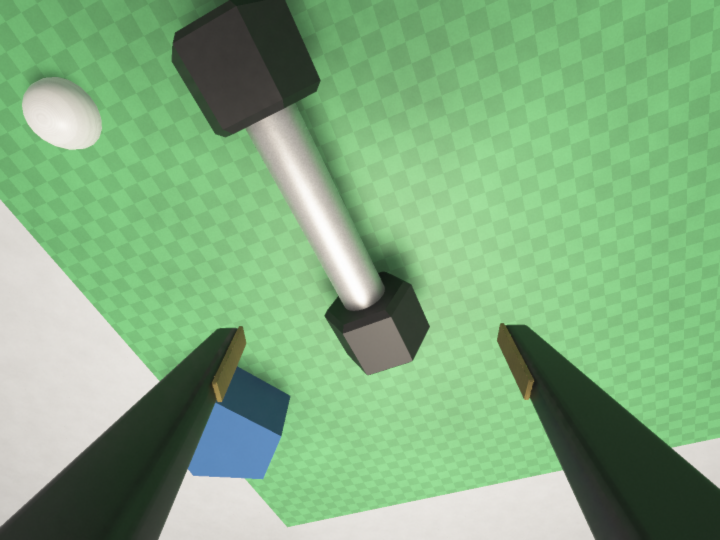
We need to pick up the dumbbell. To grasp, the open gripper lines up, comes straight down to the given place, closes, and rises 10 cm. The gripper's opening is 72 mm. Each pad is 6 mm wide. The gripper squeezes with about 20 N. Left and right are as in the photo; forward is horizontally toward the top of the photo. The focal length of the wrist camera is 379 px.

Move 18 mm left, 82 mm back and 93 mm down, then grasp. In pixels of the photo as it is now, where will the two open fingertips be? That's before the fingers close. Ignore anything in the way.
[278, 344] and [397, 342]

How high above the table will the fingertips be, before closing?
16 mm

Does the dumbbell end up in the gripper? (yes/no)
no

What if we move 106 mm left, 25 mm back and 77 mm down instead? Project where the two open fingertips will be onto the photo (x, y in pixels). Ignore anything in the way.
[85, 274] and [227, 271]
